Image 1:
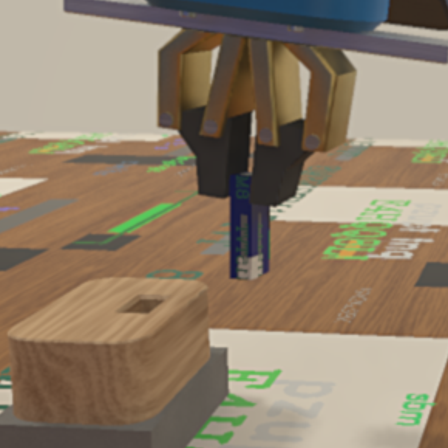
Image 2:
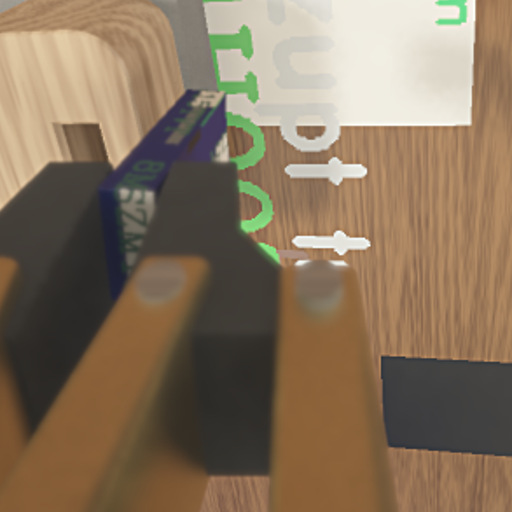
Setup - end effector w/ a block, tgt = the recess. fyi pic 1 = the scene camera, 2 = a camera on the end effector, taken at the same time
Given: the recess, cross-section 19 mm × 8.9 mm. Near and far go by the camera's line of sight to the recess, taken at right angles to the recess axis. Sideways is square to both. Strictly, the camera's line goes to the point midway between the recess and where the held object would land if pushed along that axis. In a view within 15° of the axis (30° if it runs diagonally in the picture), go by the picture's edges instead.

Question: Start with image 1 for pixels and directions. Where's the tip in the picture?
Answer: (250, 275)
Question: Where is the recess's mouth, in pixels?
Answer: (143, 303)
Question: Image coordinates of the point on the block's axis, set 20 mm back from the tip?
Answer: (250, 215)
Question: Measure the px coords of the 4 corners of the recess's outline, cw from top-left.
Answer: (118, 311), (140, 295), (166, 296), (145, 312)
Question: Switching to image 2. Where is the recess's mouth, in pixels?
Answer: (87, 163)
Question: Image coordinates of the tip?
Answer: (208, 132)
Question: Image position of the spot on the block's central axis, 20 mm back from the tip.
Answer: (169, 190)
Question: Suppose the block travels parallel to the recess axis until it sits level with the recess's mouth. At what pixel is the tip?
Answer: (219, 113)
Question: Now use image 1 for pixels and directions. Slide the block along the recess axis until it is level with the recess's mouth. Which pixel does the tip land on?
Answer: (250, 296)
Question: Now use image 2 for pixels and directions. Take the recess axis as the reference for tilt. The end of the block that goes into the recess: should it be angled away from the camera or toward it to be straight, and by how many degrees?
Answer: Toward the camera, 4°
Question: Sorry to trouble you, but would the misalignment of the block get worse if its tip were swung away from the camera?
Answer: Yes
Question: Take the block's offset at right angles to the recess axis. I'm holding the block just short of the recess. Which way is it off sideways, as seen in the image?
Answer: Right.
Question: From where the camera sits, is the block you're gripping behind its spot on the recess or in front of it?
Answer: In front
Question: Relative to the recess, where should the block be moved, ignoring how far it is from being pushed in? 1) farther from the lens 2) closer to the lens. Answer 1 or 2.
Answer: 1
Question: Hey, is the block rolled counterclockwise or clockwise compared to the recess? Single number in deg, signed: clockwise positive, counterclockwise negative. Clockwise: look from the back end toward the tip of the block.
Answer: 5
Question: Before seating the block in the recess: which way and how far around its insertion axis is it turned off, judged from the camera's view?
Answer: clockwise 5°
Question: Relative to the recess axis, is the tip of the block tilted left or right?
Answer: right
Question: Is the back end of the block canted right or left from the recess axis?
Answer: left
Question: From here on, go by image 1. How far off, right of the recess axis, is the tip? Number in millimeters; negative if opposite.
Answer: 35
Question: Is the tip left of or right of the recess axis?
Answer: right
